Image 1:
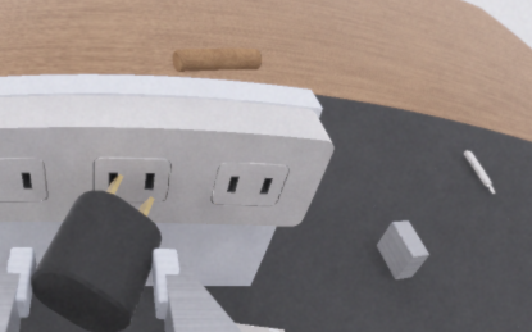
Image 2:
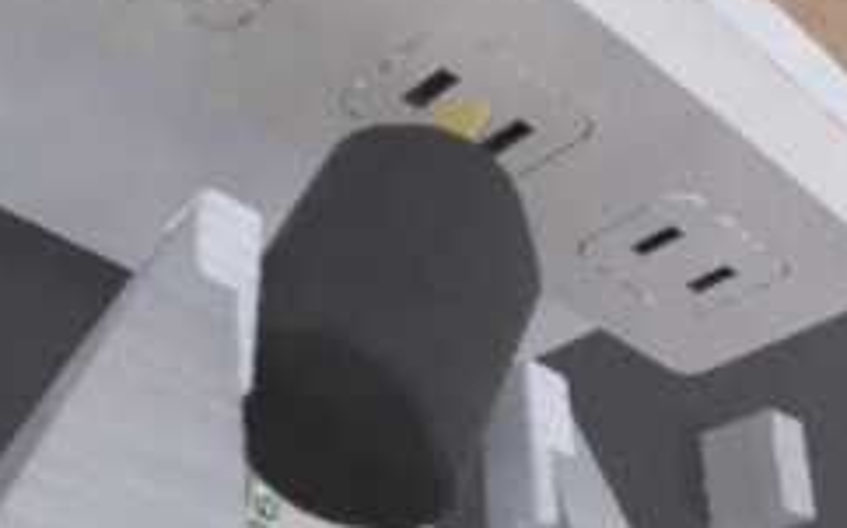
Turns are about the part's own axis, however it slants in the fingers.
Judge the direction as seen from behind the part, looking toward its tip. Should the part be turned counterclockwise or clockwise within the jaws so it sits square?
Counterclockwise
